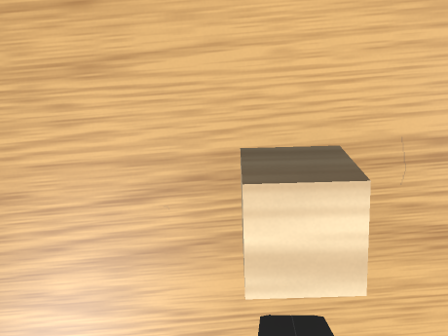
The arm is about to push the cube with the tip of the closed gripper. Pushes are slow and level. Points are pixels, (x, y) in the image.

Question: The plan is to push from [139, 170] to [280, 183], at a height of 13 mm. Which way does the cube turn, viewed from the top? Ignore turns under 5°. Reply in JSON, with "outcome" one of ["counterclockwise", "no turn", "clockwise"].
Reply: {"outcome": "clockwise"}
